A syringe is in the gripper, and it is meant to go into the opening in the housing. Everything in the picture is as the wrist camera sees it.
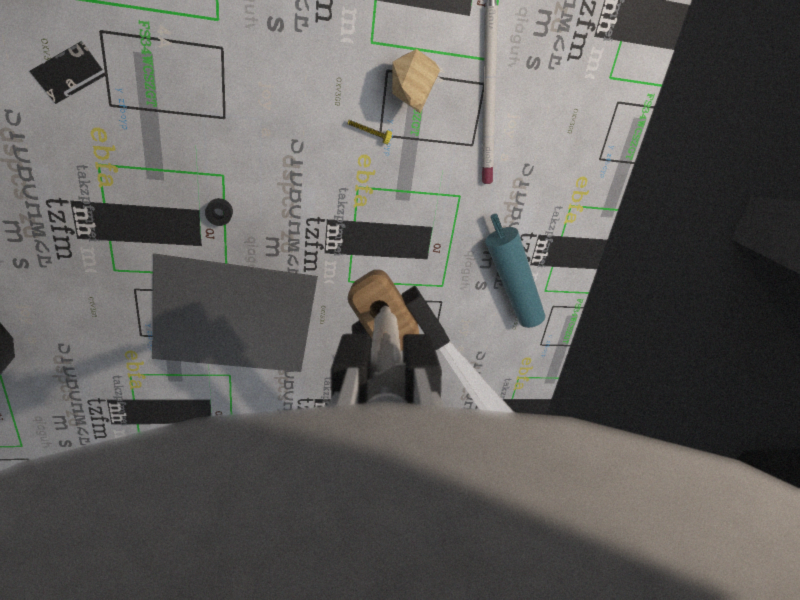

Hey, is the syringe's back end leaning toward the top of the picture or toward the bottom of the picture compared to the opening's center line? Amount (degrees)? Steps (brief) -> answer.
Tip at [385, 310]
50 mm back along its center line: [385, 342]
If it were straight, that would be at [385, 343]
The difference has a component of 1.0 px toward the top of the picture
At about 2.87 px/mm, that's 1.0 / 2.87 = 0.3 mm
Its back end leans asin(0.3 / 50) = 0° that way
Final answer: 0°
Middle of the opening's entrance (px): [379, 310]
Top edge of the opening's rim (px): [379, 300]
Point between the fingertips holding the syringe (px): [386, 360]
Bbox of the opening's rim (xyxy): [369, 300, 389, 320]
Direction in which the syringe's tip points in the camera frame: [-0.03, -0.19, 0.98]

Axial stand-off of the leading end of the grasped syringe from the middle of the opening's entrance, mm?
Unclear when looking along the axis: roughly 0 to 21 mm. A look from the side would help.
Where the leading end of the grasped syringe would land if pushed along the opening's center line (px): [385, 310]
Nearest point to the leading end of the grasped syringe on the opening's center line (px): [379, 310]
